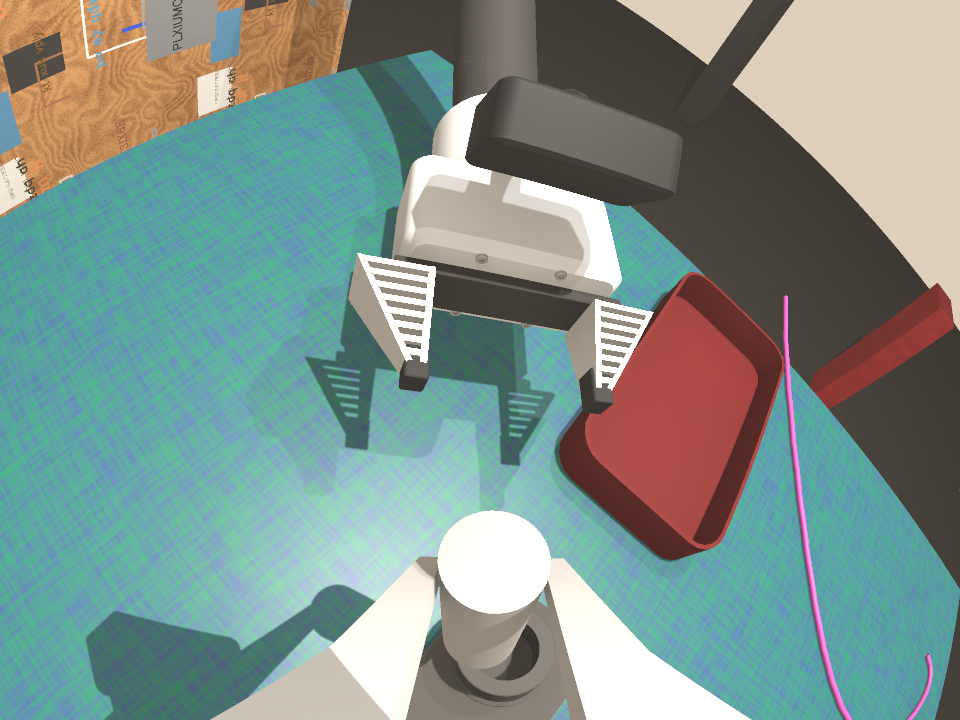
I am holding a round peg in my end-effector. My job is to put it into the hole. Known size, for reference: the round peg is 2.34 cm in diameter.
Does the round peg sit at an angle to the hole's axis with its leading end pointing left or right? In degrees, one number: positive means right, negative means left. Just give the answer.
0
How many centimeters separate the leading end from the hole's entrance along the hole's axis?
Hard to tell from nearly end-on: probably 2 to 4.2 cm. A look from the side would help.
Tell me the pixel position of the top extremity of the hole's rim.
(504, 616)
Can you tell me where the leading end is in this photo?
(479, 633)
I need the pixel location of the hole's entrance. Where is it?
(505, 648)
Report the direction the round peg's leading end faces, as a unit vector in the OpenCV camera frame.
[-0.05, 0.69, 0.73]
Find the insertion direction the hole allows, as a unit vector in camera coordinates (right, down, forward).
[-0.05, 0.69, 0.72]
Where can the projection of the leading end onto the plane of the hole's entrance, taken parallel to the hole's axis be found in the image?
(475, 656)
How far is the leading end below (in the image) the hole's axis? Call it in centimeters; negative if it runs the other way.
+0.3
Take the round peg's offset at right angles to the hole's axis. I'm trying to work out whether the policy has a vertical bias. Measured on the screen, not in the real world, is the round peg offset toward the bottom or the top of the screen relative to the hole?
Bottom
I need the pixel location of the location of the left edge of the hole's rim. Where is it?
(471, 648)
